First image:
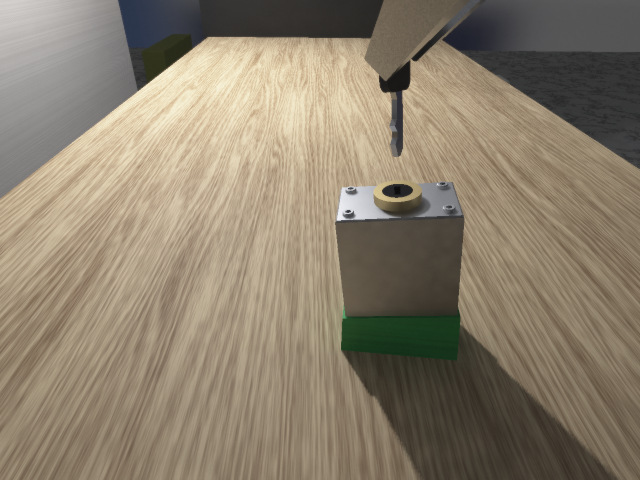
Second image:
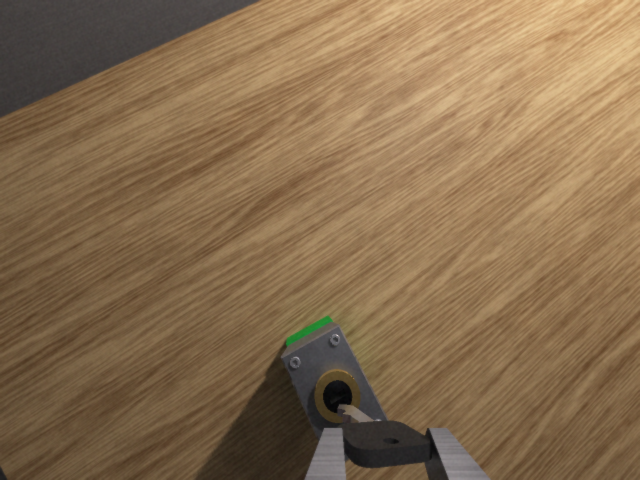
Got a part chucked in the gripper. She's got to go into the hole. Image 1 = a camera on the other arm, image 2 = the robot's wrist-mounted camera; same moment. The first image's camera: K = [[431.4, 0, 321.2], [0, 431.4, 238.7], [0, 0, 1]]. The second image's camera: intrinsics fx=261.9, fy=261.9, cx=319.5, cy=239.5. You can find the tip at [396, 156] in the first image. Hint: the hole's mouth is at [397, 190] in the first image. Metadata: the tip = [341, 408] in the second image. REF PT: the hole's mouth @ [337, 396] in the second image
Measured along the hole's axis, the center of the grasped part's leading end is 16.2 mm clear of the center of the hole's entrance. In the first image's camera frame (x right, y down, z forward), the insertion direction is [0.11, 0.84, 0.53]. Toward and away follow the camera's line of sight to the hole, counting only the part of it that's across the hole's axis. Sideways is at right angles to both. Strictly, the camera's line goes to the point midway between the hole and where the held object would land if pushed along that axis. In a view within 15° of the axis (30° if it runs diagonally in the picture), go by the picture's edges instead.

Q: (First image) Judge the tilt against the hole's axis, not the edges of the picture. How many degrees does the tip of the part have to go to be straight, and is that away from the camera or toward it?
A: 11.2°, away from the camera
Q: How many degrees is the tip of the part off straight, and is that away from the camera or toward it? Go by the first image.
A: 11.2°, toward the camera
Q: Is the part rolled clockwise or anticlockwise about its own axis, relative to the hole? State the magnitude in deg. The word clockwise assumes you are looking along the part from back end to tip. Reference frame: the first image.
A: Clockwise, 27.7°
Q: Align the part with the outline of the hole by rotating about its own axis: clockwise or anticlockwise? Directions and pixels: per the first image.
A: Anticlockwise
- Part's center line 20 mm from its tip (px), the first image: [395, 107]
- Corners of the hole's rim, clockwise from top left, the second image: [328, 398], [343, 388], [346, 394], [331, 404]
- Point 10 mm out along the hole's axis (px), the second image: [340, 403]
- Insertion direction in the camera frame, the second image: [-0.04, 0.28, 0.96]
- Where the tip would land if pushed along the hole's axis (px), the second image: [337, 396]
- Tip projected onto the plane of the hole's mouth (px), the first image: [397, 190]
